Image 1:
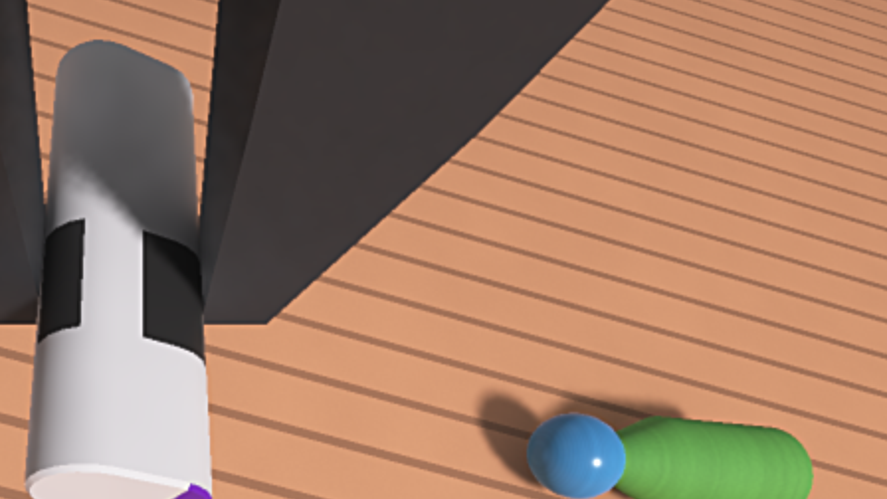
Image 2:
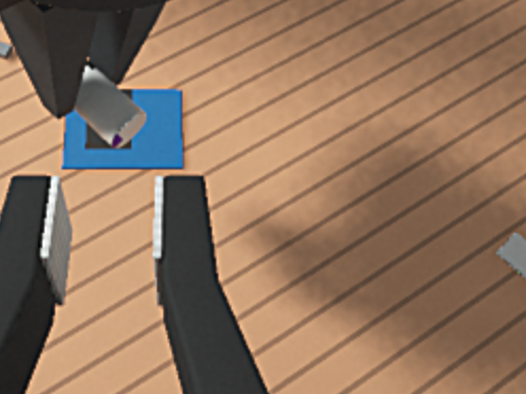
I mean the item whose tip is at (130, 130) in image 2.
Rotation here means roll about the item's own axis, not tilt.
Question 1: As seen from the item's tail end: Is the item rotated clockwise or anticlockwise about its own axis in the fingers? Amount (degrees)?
Clockwise, 27 deg
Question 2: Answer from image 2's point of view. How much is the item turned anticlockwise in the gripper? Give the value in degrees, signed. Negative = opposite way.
27
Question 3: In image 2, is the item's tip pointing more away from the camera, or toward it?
Toward
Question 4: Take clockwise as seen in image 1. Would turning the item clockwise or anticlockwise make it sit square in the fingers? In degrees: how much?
Anticlockwise, 27 deg
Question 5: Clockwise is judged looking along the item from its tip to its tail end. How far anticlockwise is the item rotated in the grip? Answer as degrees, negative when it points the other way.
27
